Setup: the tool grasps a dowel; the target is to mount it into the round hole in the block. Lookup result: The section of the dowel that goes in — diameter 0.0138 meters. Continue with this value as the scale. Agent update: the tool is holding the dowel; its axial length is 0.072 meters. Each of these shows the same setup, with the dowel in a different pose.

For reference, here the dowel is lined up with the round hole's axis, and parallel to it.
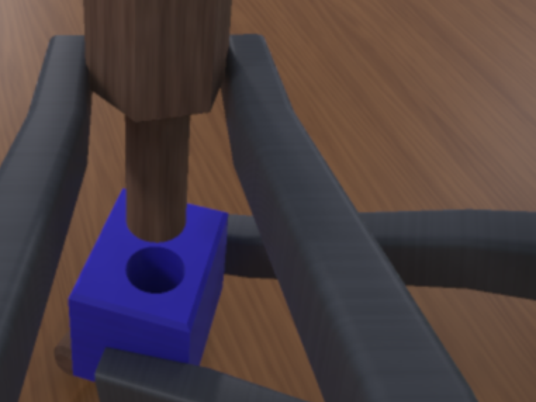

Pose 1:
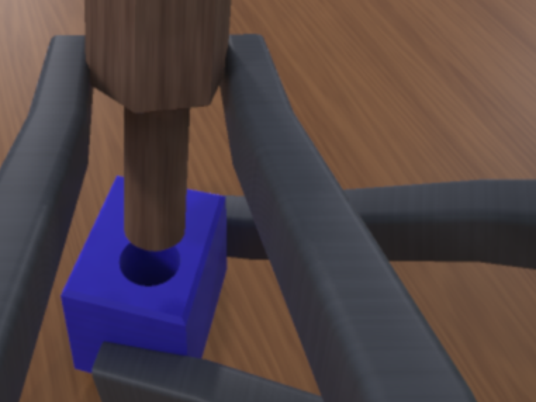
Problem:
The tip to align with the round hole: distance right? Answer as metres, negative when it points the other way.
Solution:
-0.0016
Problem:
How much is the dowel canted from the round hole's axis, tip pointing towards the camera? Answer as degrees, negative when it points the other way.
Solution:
8
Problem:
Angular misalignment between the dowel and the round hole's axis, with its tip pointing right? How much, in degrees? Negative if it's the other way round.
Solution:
-5
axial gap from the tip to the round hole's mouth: 0.0087 m

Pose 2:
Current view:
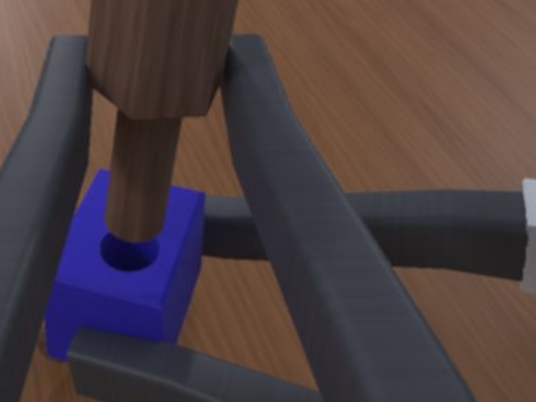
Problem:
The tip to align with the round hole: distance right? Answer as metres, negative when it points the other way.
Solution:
-0.0009
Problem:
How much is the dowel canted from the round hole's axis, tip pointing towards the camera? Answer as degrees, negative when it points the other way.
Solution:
0
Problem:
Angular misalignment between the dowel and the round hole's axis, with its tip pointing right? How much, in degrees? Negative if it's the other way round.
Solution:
-6
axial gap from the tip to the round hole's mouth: 0.0087 m

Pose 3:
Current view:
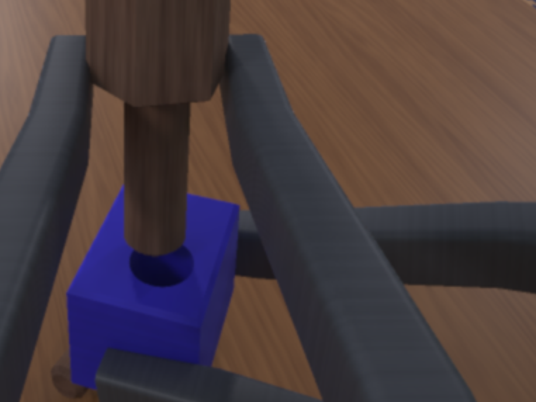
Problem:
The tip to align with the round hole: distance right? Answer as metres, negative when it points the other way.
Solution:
0.0016
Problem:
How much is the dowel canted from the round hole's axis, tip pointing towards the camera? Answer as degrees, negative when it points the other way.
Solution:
6
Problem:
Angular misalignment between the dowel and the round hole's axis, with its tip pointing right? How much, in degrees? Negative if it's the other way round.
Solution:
0
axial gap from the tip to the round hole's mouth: 0.0021 m

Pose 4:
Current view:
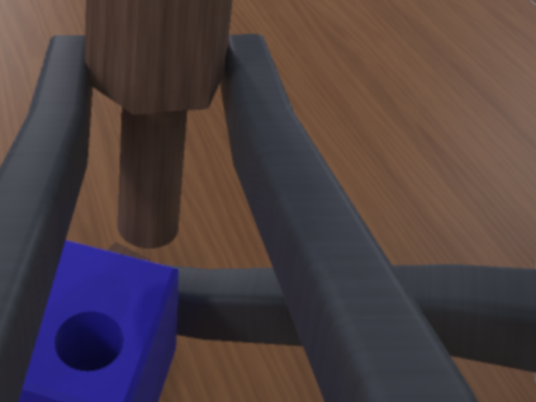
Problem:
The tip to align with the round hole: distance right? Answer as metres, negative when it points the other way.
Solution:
-0.0130
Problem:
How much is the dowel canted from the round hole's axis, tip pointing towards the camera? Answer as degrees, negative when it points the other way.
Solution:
4
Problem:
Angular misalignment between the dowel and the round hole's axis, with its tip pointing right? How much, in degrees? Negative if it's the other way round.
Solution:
-2
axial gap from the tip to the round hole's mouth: 0.0070 m

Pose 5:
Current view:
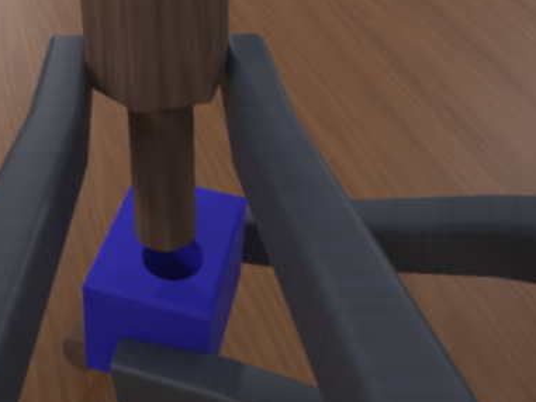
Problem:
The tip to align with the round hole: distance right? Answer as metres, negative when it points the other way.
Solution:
0.0017
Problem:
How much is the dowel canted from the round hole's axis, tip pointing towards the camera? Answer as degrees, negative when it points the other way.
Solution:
6
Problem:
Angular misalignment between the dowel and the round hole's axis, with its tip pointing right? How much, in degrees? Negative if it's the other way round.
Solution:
3
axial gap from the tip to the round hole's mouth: 0.0062 m

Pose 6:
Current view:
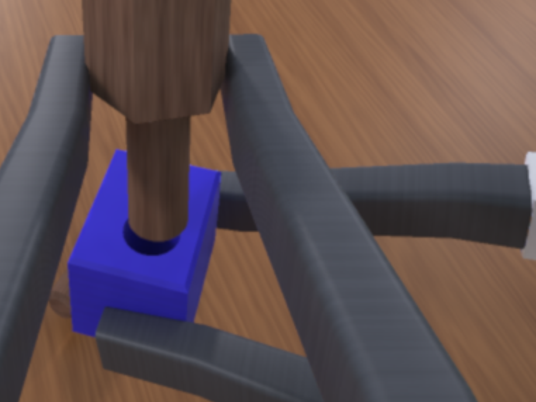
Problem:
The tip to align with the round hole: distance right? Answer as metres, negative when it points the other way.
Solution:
-0.0015
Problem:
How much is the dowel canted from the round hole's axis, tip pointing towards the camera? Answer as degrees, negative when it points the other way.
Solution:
4
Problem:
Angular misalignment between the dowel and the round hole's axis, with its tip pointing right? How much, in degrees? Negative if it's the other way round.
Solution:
1
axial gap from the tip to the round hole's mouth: 0.0098 m

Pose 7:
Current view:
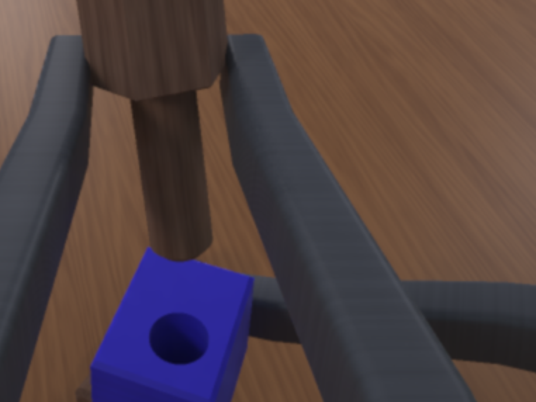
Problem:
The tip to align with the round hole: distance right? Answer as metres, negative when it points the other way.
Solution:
0.0000
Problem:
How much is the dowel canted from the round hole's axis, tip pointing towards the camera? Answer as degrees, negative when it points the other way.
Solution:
14
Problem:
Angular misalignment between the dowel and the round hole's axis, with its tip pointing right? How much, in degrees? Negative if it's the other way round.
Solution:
8
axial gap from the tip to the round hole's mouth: 0.0297 m
